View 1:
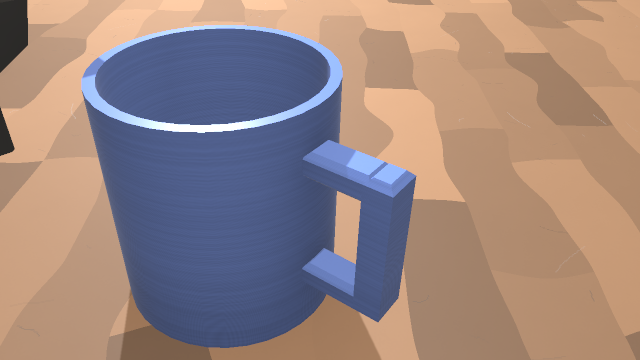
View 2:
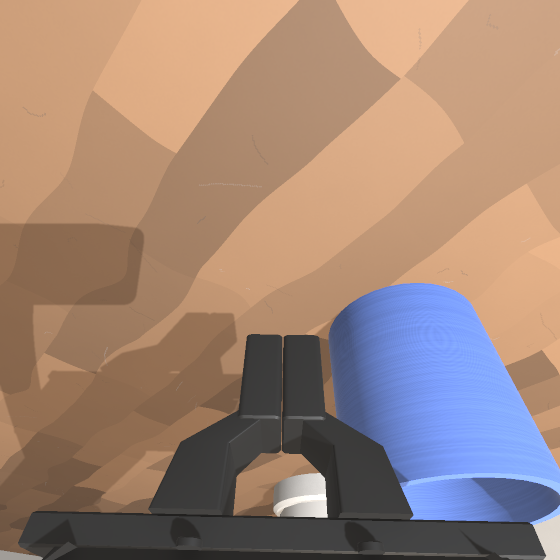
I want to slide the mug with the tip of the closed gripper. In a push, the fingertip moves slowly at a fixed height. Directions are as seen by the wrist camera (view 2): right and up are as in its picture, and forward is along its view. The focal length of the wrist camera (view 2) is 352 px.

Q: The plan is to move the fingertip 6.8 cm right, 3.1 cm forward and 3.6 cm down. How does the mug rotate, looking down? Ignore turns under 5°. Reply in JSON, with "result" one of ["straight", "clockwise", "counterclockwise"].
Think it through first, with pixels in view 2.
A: The push goes from (282, 355) to (450, 428).
In view 2, it goes mostly right.
The center of mass is at (416, 401). Projected to the push's height, it's at (428, 440).
The push's line passes above the center of mass.
Pushing right, above the center of mass, turns it clockwise.
Answer: {"result": "clockwise"}

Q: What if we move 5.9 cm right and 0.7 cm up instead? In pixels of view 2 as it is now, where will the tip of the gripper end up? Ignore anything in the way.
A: (469, 333)

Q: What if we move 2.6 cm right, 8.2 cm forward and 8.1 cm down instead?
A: (328, 470)

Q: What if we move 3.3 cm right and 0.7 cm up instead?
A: (386, 332)

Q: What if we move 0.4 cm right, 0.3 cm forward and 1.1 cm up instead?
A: (294, 318)
